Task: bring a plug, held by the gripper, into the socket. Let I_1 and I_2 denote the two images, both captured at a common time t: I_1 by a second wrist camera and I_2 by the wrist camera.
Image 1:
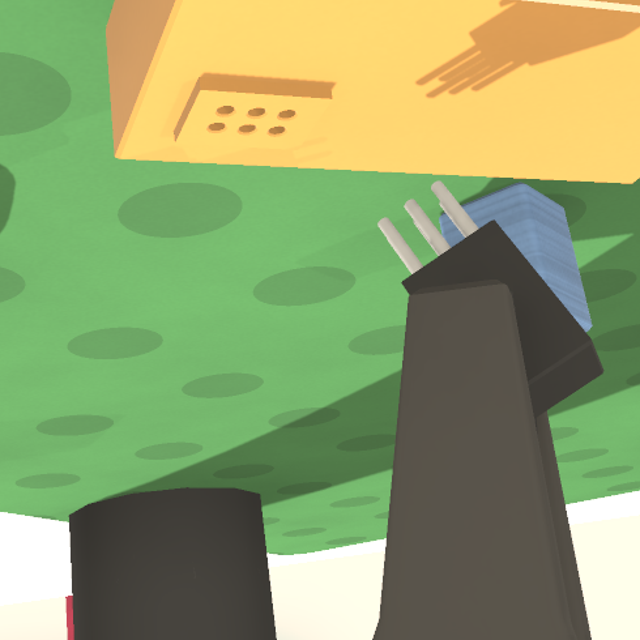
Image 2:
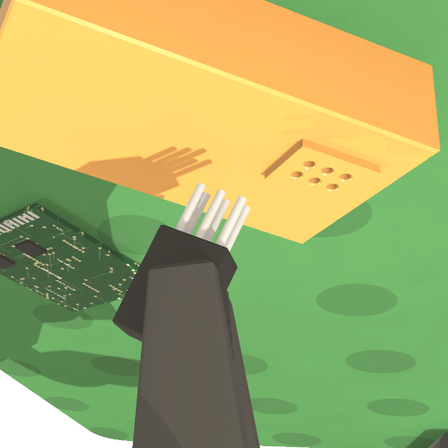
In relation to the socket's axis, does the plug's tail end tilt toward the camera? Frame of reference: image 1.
yes
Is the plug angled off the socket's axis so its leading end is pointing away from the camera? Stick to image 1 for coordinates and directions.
yes
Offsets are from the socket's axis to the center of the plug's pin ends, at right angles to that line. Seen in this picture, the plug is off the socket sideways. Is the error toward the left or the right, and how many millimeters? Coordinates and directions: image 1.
Toward the right, 16.1 mm
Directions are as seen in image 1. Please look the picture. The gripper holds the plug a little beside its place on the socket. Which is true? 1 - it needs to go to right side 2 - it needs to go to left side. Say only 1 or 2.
2
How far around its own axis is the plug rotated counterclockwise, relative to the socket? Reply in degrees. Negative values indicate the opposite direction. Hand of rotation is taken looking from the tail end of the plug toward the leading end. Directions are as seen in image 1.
39
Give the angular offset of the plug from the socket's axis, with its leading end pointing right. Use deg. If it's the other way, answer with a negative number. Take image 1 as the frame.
-21
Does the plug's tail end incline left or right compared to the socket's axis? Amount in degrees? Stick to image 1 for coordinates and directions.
right, 21 deg
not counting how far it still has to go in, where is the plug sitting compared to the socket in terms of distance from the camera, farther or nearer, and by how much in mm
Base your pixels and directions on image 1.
farther, 7.7 mm
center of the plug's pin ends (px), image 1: (414, 211)
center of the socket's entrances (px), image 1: (252, 121)
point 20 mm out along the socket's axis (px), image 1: (273, 291)
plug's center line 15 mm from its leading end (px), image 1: (487, 308)
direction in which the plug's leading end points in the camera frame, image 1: [-0.41, -0.69, 0.59]
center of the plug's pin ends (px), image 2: (224, 195)
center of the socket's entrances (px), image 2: (320, 176)
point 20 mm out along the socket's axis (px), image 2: (321, 281)
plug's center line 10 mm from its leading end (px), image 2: (196, 251)
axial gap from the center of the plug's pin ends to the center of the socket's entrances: 10.2 mm
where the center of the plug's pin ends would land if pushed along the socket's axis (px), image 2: (227, 143)
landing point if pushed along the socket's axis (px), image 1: (399, 131)
